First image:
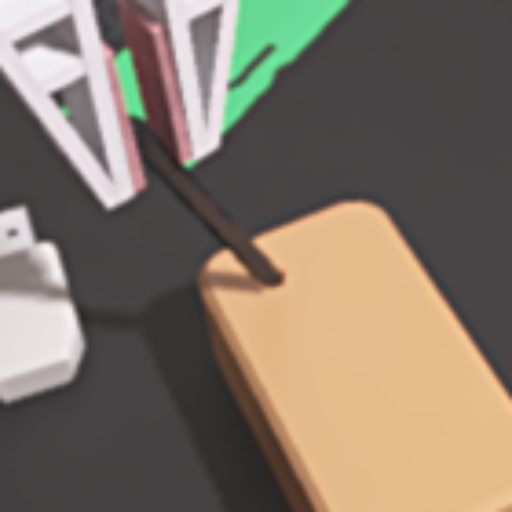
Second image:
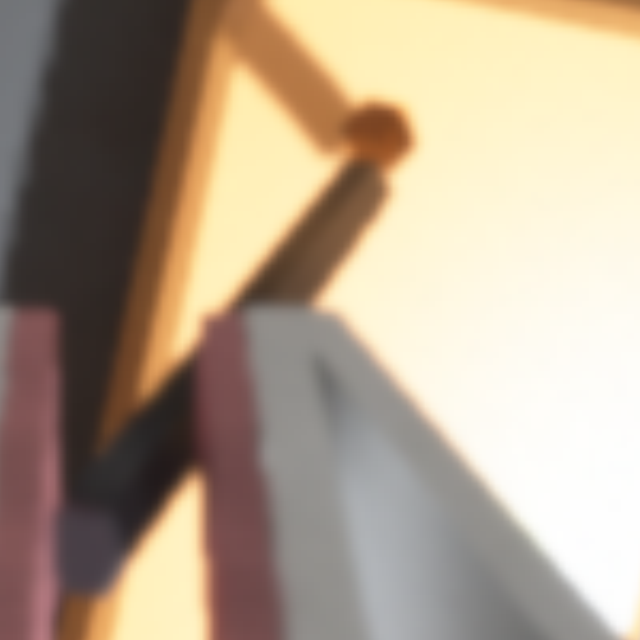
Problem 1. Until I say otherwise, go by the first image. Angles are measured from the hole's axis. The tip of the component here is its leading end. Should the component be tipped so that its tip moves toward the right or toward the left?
Its tip should move toward the left.

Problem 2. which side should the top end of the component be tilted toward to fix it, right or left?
right

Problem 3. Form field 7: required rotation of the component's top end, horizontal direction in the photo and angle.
Right, 20°

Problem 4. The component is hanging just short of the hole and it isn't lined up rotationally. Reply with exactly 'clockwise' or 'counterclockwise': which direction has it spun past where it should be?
counterclockwise

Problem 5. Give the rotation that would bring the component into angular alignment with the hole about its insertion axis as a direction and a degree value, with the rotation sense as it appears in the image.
clockwise 12 deg

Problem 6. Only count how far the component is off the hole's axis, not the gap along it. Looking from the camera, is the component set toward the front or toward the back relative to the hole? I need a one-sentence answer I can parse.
It is set toward the front.

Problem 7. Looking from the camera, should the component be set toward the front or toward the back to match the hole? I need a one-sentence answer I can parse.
It should be set toward the back.

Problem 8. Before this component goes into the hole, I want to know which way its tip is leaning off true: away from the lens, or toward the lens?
Away from the lens

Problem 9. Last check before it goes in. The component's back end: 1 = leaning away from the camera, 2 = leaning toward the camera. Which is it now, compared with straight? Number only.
2
